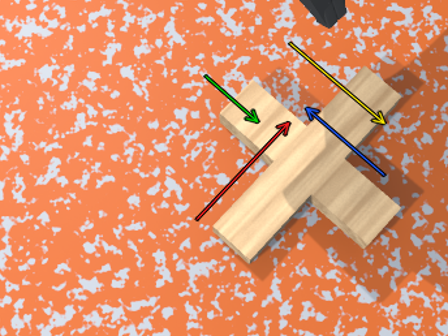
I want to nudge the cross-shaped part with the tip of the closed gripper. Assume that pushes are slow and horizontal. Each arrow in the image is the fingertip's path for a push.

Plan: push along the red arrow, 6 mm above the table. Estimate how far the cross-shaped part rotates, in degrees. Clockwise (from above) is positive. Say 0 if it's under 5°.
29
